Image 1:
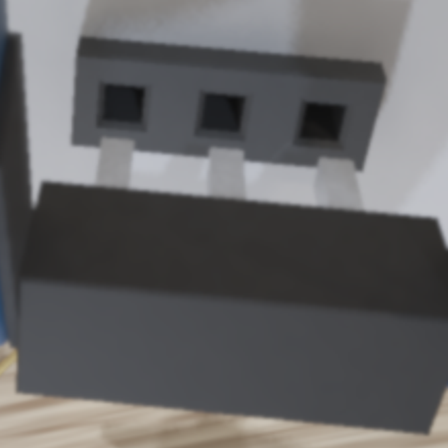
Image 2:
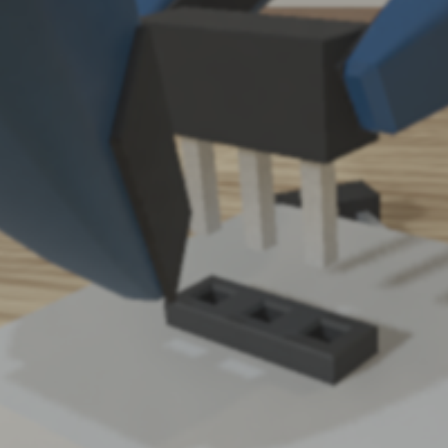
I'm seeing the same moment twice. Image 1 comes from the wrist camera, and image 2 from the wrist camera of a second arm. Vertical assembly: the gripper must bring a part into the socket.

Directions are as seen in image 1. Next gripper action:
It's lined up and straight, so push it straight in.
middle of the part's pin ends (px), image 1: (224, 163)
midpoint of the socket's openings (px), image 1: (223, 115)
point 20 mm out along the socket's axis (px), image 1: (226, 202)
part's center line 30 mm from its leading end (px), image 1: (230, 329)
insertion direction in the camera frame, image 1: [0.09, -0.63, 0.77]
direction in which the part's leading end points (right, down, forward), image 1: [0.09, -0.63, 0.77]
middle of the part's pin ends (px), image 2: (261, 245)
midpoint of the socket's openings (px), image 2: (266, 311)
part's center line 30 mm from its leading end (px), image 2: (247, 53)
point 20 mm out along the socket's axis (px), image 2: (258, 196)
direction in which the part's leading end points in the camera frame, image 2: [0.04, 0.89, 0.46]
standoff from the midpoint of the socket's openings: 12 mm
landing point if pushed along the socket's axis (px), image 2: (266, 311)
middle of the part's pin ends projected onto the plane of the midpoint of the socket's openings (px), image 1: (222, 115)
